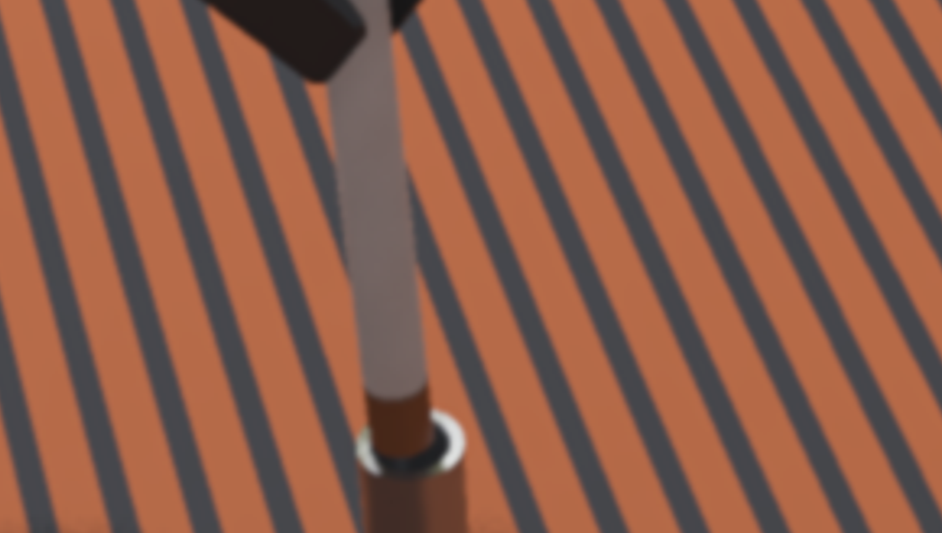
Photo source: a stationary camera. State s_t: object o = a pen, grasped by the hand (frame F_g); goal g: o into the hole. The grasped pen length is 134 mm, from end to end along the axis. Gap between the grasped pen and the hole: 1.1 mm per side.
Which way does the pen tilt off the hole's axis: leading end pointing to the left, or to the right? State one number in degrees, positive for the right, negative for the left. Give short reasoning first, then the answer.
Leading end at [402, 439]
50 mm back along its center line: [373, 192]
If it were straight, that would be at [384, 195]
The difference has a component of 10.7 px to the left
At about 6.77 px/mm, that's 10.7 / 6.77 = 1.6 mm
Its top leans asin(1.6 / 50) = 2° that way, so its leading end points to the right
=> 2
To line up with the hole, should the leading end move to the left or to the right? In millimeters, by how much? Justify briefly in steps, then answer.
Leading end at [402, 439], hole at [410, 443]
Gap along the axis ≈ 2.0 mm
Pushed straight in, it lands at [402, 449]
Its miss has a component of 7.6 px to the left
Scale that way ≈ 6.37 px/mm
Offset = 7.6 / 6.37 = 1.2 mm
=> right, 1.2 mm
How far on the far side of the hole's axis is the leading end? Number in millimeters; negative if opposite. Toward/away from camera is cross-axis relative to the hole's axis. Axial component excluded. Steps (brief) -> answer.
Leading end at [402, 439], hole at [410, 443]
Gap along the axis ≈ 2.0 mm
Pushed straight in, it lands at [402, 449]
Its miss has a component of 4.9 px nearer to the camera
Scale that way ≈ 4.35 px/mm
Offset = 4.9 / 4.35 = 1.1 mm
=> -1.1
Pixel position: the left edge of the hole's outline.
[370, 446]
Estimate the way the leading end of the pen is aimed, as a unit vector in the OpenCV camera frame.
[0.00, 0.76, 0.66]
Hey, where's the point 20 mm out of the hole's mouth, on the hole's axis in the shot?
[403, 349]
